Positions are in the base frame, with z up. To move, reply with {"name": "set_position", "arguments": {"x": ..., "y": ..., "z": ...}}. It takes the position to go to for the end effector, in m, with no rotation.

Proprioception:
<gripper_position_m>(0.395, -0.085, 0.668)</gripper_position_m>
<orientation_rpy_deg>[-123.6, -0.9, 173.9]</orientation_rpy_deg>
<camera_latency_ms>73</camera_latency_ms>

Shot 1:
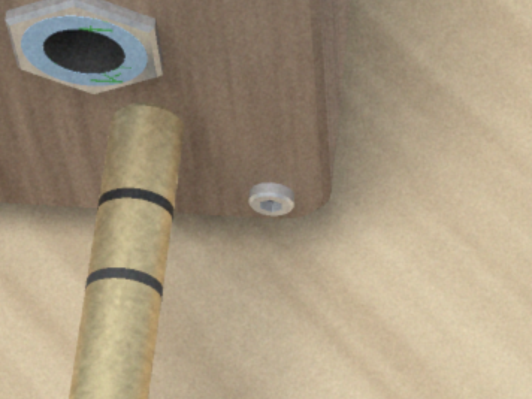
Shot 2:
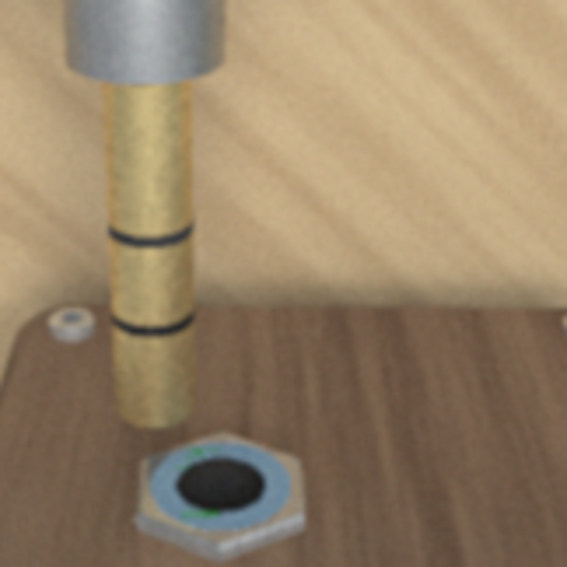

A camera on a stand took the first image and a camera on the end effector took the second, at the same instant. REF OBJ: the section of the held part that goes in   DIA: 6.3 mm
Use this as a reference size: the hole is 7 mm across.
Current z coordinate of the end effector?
0.668
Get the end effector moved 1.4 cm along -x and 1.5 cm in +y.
{"name": "set_position", "arguments": {"x": 0.381, "y": -0.070, "z": 0.668}}
